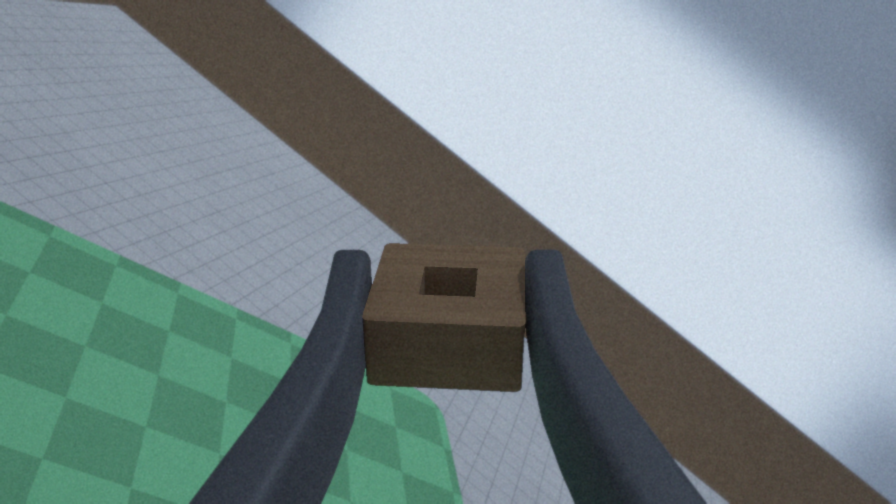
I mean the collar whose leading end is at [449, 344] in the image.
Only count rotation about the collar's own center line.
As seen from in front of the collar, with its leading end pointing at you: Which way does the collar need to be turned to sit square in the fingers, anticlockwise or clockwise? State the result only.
Clockwise
